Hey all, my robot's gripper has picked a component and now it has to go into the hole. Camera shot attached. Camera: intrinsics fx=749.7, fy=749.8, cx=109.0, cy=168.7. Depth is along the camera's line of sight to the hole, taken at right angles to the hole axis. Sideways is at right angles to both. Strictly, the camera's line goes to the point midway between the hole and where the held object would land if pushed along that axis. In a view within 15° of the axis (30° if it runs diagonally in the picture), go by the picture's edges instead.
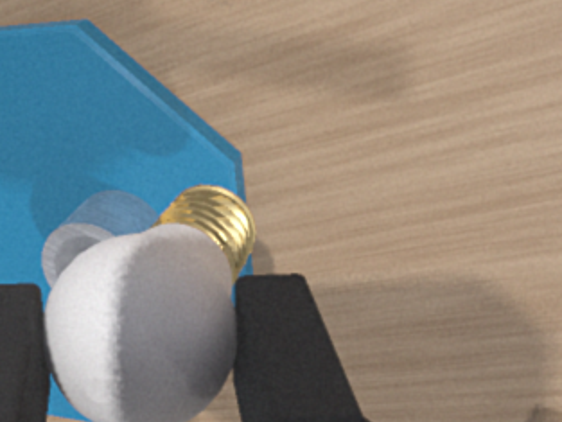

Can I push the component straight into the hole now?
No. Move the component 11 mm to the left and 31 mm further from the camera. Then guide it straight in.
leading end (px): (212, 225)
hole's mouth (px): (89, 271)
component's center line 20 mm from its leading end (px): (165, 293)
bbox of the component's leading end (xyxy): [171, 183, 256, 264]
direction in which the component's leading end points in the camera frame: [0.42, -0.37, 0.83]
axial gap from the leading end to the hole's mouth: 11 mm
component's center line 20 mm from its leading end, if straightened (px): (167, 293)
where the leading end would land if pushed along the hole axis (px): (231, 196)
